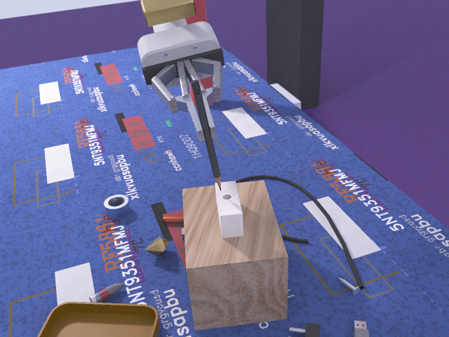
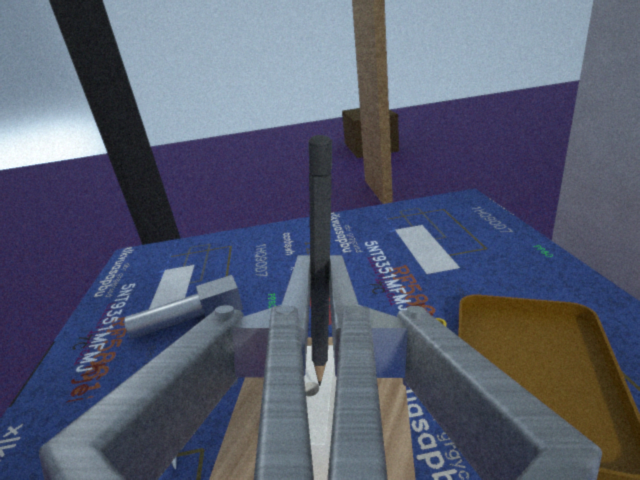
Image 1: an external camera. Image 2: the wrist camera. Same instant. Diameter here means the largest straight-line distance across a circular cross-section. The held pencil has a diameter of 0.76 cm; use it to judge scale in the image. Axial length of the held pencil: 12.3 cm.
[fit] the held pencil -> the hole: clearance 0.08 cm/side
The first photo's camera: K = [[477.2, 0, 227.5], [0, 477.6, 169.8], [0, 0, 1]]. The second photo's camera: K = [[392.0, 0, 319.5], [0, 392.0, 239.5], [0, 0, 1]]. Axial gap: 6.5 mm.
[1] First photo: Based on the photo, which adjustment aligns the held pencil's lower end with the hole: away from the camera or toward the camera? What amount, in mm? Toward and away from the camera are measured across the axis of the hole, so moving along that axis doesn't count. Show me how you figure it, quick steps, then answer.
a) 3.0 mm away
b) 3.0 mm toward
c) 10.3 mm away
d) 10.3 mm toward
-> The first photo: bottom at (220, 190), hole at (227, 197)
The second photo: bottom at (319, 385), hole at (310, 389)
Let g be the gap along the axis, d the offset away from the first photo's camera, and s the offset to the right in the first photo
s ≈ -6.2 mm
In the first photo it looks 7.1 mm out along the axis: 0.82 g + 0.58 d = 7.1
In the second photo it looks 0.7 mm out along the axis: 0.67 g - 0.7 d + 0.25 s = 0.7
Solving: g = 6.5 mm, d = 3.0 mm
=> b
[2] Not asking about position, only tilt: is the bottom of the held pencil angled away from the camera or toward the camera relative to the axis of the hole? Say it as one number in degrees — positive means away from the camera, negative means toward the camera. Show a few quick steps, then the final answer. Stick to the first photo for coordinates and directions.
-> If it were straight, the held pencil would be seen about 56° from end-on
It's seen about 59° from end-on
Its rear end leans 59 - 56 = 3° away from the camera, so its bottom points toward the camera
=> -3
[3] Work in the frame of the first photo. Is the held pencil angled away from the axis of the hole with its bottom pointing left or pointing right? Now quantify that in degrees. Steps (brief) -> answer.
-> Bottom at (220, 190)
50 mm back along its center line: (210, 149)
If it were straight, that would be at (217, 149)
The difference has a component of 6.8 px left
At about 1.0 px/mm, that's 6.8 / 1.0 = 6.8 mm
Its rear end leans asin(6.8 / 50) = 8° that way, so its bottom points right
=> 8 deg right
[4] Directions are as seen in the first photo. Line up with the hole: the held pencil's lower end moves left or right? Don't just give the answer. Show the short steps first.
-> Bottom at (220, 190), hole at (227, 197)
Gap along the axis ≈ 6.5 mm
Pushed straight in, it lands at (221, 195)
Its miss has a component of 5.8 px left
Scale that way ≈ 0.94 px/mm
Offset = 5.8 / 0.94 = 6.2 mm
=> right
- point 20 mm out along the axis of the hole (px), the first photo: (226, 181)
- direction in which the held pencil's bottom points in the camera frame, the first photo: [0.19, 0.86, 0.48]
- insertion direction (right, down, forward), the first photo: [0.06, 0.85, 0.53]
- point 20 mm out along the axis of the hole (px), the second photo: (304, 359)
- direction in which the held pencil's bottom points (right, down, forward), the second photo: [0.00, 0.85, 0.53]
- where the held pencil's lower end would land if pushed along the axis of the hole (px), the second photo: (321, 394)
